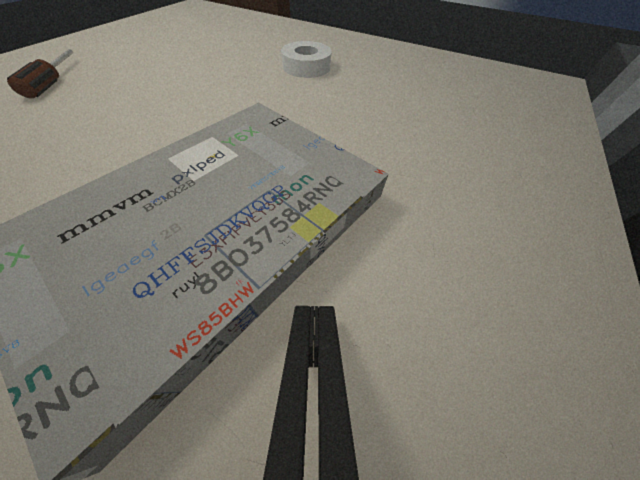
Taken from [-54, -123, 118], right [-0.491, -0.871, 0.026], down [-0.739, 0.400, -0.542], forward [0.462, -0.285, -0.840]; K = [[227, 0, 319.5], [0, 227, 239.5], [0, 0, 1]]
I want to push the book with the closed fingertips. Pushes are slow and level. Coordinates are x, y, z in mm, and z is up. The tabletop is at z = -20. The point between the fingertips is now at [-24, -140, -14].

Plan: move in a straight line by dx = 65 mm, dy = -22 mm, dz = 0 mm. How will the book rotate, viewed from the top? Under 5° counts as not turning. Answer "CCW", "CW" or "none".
CCW
